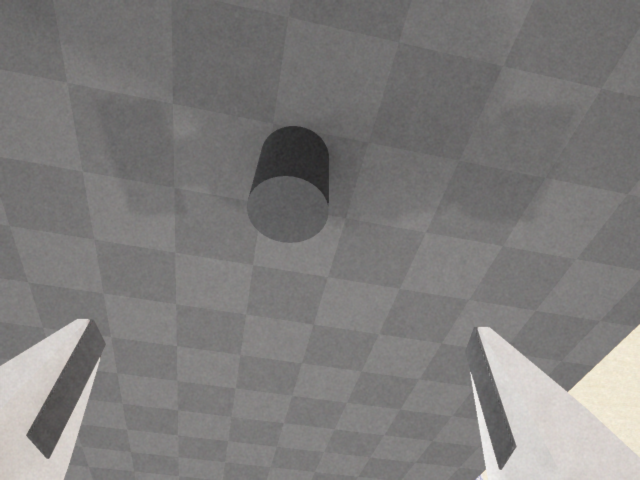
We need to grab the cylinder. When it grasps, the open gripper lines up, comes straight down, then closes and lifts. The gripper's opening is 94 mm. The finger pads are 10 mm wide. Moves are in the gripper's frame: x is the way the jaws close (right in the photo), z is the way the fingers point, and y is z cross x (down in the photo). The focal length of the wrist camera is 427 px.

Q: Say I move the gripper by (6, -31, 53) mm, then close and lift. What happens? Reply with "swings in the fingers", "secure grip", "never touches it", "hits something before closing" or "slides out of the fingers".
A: secure grip

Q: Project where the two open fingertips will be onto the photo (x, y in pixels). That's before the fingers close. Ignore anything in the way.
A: (160, 129) and (469, 134)

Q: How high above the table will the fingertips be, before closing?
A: 8 mm

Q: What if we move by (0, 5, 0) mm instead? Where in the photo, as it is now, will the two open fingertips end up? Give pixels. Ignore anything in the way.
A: (106, 344) and (464, 352)

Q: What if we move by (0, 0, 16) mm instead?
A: (123, 287) and (455, 293)

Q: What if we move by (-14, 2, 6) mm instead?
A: (62, 317) and (410, 324)

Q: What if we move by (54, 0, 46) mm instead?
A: (316, 225) and (597, 230)

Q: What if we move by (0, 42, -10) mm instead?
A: (131, 446) and (445, 453)
